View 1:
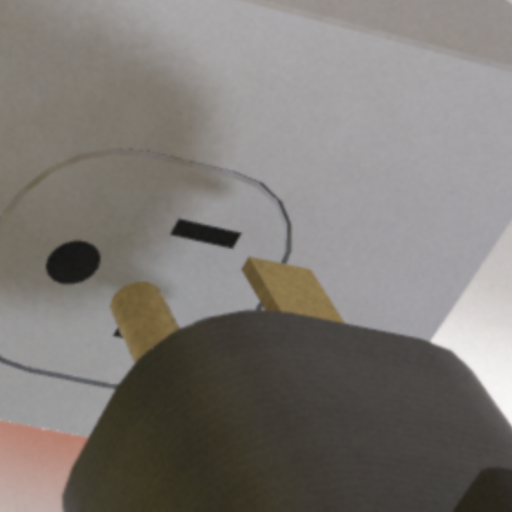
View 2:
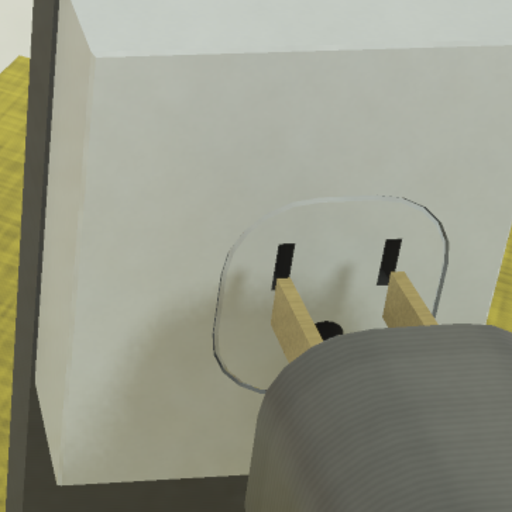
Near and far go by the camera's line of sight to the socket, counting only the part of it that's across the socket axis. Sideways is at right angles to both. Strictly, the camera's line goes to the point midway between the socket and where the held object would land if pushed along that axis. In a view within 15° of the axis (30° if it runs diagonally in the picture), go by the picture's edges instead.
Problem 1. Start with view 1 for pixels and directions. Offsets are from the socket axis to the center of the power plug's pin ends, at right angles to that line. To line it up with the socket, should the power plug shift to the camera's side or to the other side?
the other side
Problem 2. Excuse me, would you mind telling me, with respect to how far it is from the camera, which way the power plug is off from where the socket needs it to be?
Too near the camera
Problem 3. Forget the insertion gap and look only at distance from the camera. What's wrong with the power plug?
Too close to the camera.
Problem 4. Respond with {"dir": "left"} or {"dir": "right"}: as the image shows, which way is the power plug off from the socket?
{"dir": "right"}
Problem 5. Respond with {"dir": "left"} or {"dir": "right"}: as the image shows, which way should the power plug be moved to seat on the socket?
{"dir": "left"}
